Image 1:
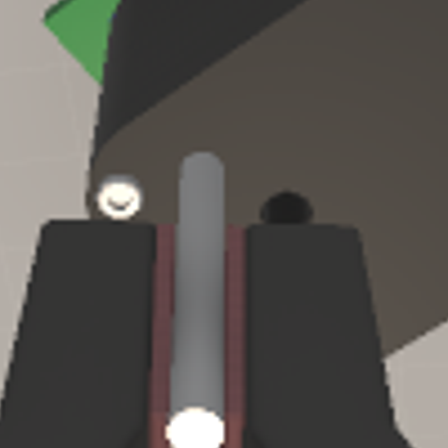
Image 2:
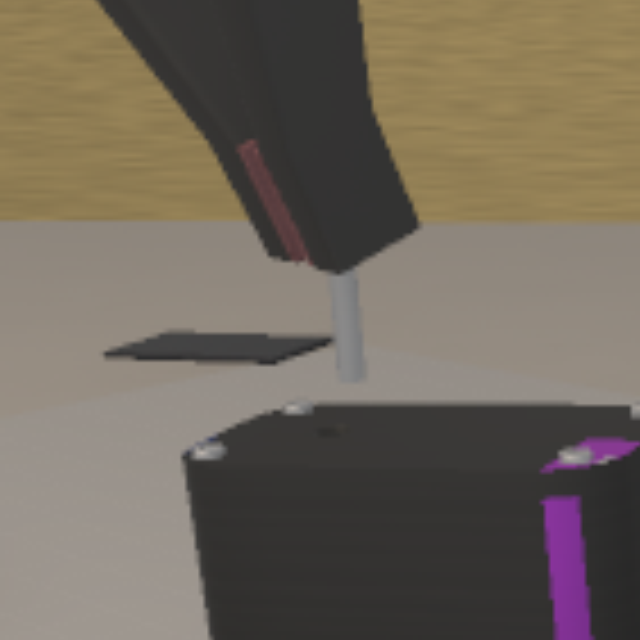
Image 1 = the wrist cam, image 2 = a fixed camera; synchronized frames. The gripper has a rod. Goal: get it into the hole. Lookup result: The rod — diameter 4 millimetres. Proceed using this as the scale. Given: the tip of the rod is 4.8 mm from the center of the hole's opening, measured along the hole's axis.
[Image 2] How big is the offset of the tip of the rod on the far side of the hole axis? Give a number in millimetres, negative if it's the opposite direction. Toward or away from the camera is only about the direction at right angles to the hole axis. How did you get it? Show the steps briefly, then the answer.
Image 2: leading end at (352, 380), hole at (333, 430)
Image 1: leading end at (202, 171), hole at (286, 213)
Let g be the gap along the axis, d the offset away from image 2's camera, and s the offset to the right in image 2
s ≈ 3.5 mm
In image 2 it looks 7.0 mm out along the axis: 0.98 g + 0.21 d = 7.0
In image 1 it looks -7.6 mm across the axis (right is positive): -0.87 d + 0.49 s = -7.6
Solving: g = 4.8 mm, d = 10.7 mm
So: +10.7

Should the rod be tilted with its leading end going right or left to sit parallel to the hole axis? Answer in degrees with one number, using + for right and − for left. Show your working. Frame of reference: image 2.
Leading end at (352, 380)
10 mm back along its center line: (345, 310)
If it were straight, that would be at (343, 310)
The difference has a component of 2.5 px right
At about 7.03 px/mm, that's 2.5 / 7.03 = 0.4 mm
Its rear end leans asin(0.4 / 10) = 2° that way, so its leading end points left
So: +2
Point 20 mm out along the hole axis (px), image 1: (294, 332)
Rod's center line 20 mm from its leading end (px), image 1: (199, 283)
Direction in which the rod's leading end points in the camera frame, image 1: [0.02, -0.52, 0.85]
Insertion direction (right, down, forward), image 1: [0.02, -0.55, 0.83]
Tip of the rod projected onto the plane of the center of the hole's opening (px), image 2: (356, 412)
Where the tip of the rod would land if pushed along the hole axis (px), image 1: (202, 146)

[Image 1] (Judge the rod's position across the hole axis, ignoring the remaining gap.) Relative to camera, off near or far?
Near
